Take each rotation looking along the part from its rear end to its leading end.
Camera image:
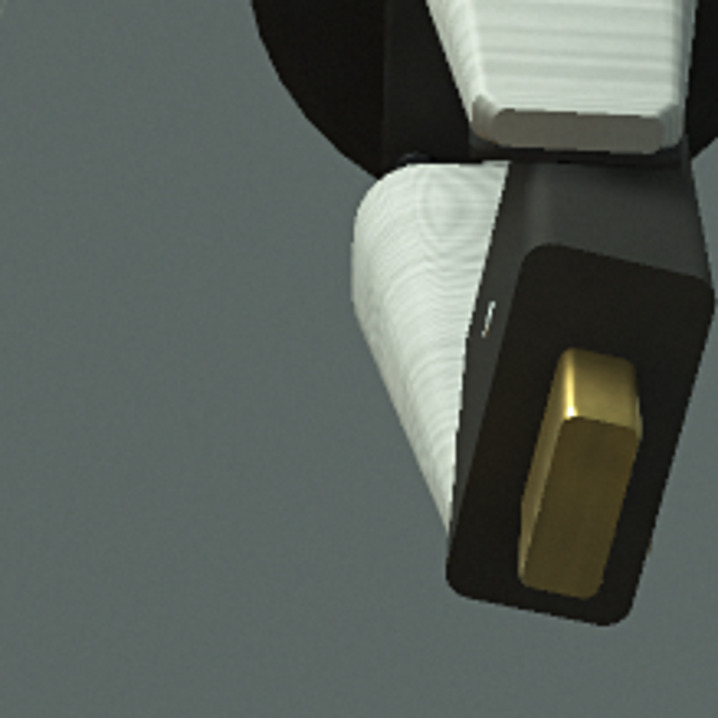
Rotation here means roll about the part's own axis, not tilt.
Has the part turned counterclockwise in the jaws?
yes
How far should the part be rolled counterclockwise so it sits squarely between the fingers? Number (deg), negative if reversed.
-10.5
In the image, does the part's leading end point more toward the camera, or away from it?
toward
